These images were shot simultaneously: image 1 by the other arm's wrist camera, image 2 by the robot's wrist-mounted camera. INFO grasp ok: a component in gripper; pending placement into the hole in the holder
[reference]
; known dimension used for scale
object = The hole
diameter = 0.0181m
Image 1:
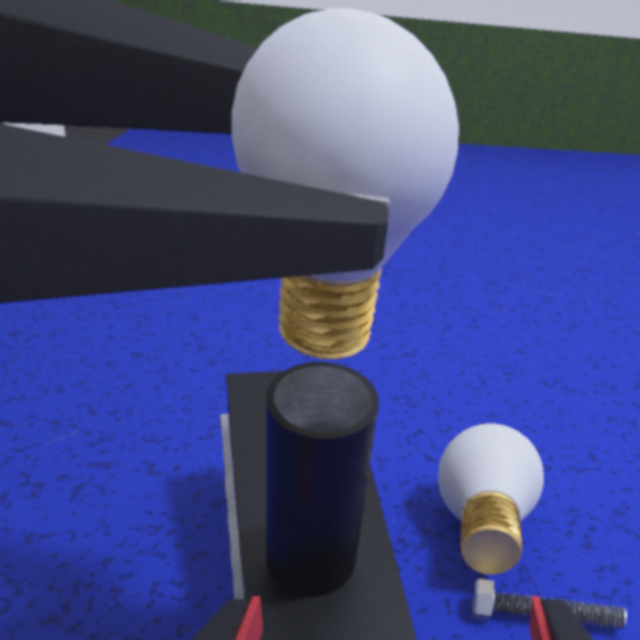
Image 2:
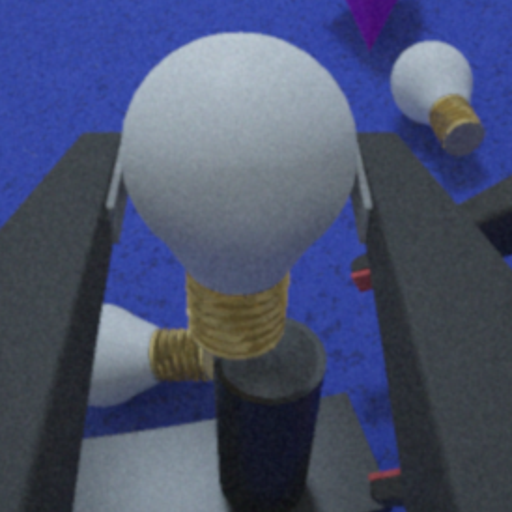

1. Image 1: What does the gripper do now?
Swing the component's tail end 2.0° to the left, pivoting on its leading end. Shift the component 0.7 mm to the right and 6.1 mm nearer to the camera. Then guide it straight in.
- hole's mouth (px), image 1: (323, 397)
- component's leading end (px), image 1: (324, 332)
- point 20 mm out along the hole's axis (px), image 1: (329, 310)
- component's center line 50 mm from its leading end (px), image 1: (357, 44)
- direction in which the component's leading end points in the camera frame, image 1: [-0.18, 0.71, 0.68]
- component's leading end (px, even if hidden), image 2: (236, 325)
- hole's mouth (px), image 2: (269, 357)
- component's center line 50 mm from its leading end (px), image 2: (240, 69)
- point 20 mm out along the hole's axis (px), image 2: (273, 286)
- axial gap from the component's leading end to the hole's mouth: 10.8 mm
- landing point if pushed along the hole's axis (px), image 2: (236, 361)
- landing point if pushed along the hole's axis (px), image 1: (321, 376)
